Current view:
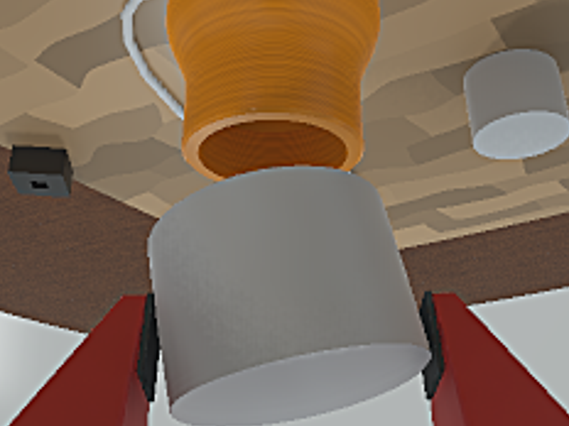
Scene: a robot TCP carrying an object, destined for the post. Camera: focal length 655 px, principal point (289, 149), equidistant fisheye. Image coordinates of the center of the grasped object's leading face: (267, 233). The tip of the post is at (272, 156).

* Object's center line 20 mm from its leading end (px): (288, 331)
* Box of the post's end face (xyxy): [185, 112, 360, 190]
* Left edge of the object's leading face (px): (149, 253)
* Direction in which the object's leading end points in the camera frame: [-0.21, -0.80, 0.56]
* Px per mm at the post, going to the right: 4.6
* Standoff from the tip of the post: 21.7 mm
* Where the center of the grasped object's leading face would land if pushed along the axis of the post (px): (267, 132)
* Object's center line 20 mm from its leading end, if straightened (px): (267, 338)
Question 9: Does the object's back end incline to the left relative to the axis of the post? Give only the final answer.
No
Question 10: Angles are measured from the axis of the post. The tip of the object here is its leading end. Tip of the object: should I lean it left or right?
Right.
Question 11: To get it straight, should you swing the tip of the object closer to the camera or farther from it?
closer
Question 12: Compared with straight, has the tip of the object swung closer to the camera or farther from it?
farther
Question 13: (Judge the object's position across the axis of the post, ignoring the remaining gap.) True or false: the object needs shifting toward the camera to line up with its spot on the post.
False
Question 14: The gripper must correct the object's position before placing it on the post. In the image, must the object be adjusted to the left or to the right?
To the right
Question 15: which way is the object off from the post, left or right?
left
